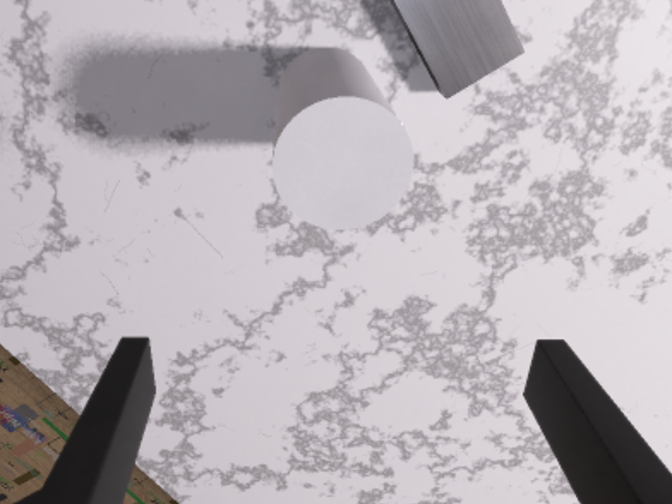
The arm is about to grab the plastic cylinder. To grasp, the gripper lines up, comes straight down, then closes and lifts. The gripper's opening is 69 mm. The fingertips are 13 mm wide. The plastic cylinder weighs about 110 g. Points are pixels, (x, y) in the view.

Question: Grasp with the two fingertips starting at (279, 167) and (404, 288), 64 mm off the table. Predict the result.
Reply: A finger hits the plastic cylinder on the way in.
